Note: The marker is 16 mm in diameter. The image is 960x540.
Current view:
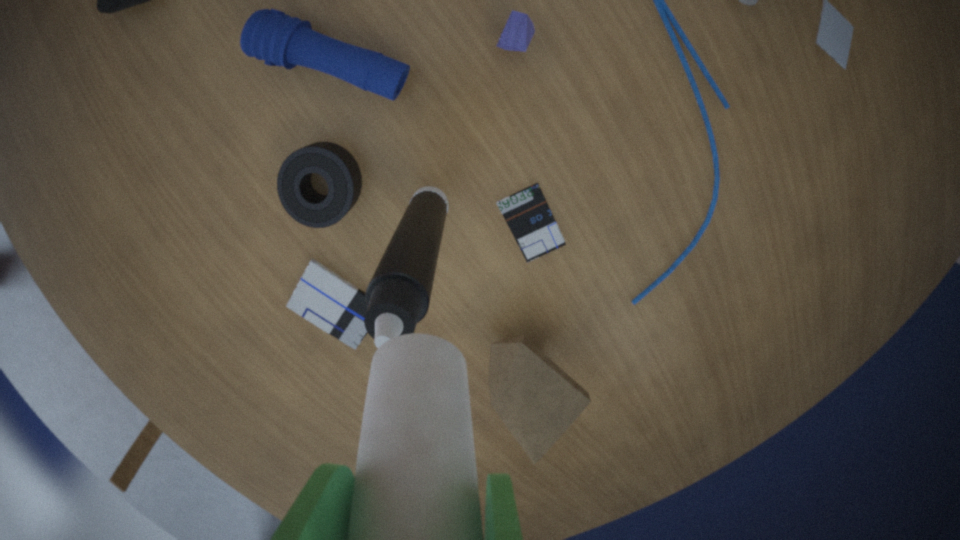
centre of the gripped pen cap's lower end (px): [419, 368]
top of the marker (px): [383, 343]
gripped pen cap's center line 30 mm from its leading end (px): [416, 504]
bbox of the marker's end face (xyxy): [374, 335, 392, 350]
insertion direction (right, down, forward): [-0.01, -0.43, 0.90]
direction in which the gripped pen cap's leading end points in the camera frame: [-0.08, -0.50, 0.86]
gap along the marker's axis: 19.6 mm
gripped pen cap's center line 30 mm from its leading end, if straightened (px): [398, 497]
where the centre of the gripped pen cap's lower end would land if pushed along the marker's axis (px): [428, 315]
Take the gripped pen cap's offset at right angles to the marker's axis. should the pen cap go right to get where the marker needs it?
no
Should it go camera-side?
No.
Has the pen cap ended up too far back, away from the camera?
No
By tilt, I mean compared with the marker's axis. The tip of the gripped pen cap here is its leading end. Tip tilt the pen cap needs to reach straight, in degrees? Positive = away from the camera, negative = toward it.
+3.1°
